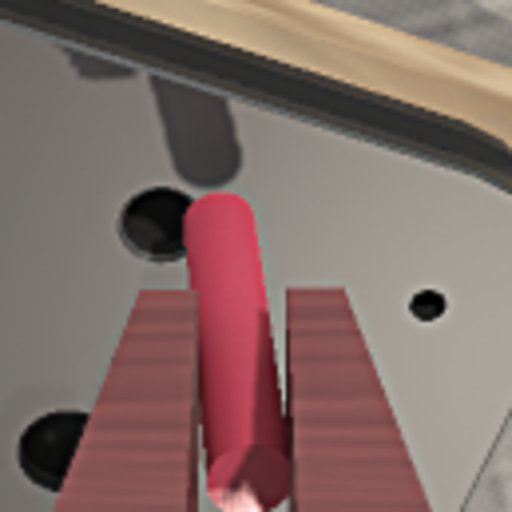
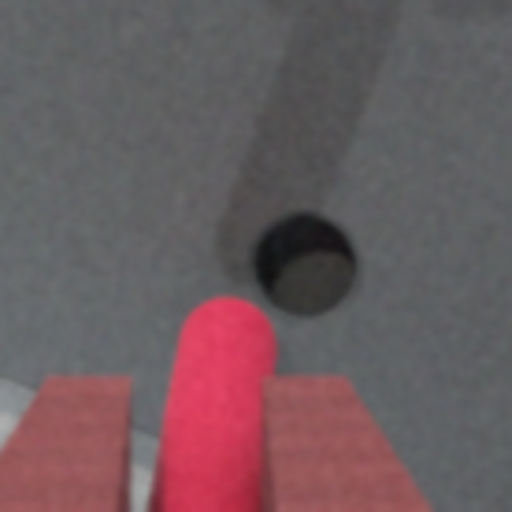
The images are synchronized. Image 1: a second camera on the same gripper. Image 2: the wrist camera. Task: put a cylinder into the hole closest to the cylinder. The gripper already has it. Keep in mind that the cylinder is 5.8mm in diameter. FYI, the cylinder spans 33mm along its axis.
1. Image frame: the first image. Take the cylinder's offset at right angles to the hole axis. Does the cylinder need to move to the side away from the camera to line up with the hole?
Yes
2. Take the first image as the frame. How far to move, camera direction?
3 mm away from the camera.
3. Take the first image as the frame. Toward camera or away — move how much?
3 mm away from the camera.
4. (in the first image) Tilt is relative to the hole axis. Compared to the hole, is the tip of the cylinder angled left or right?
Left.
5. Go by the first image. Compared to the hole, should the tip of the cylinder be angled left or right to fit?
Right.
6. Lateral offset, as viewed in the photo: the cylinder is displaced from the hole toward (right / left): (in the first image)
Right
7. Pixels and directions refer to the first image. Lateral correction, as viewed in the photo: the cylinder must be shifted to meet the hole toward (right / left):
Left
